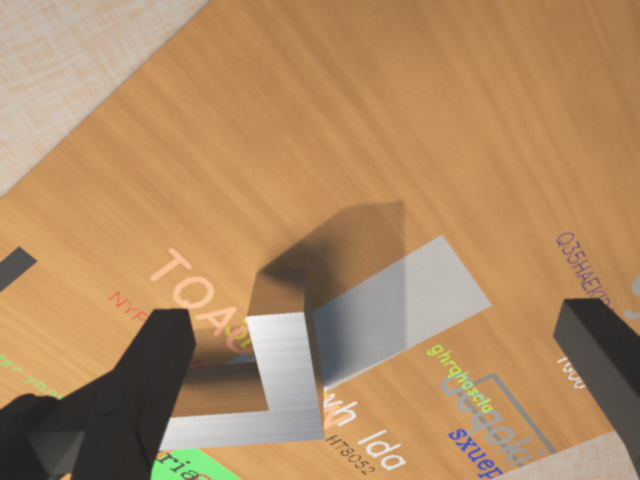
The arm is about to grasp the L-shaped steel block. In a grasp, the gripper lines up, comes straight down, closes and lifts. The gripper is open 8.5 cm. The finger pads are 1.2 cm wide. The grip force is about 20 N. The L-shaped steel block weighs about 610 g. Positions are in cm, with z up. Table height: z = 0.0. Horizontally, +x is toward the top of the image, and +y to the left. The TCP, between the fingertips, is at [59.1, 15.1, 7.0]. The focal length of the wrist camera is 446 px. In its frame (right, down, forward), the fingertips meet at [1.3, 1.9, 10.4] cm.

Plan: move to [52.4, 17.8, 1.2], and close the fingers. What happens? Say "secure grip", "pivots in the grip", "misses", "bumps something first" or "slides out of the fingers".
secure grip

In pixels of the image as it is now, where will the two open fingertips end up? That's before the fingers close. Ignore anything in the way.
[187, 357] and [388, 352]

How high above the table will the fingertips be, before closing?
1.2 cm

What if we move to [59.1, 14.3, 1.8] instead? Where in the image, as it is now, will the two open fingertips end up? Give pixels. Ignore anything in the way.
[256, 223] and [511, 216]

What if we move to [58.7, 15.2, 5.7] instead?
[205, 304] and [529, 295]

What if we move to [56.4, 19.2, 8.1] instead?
[31, 443] and [381, 436]

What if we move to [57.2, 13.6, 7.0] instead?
[261, 384] and [596, 377]
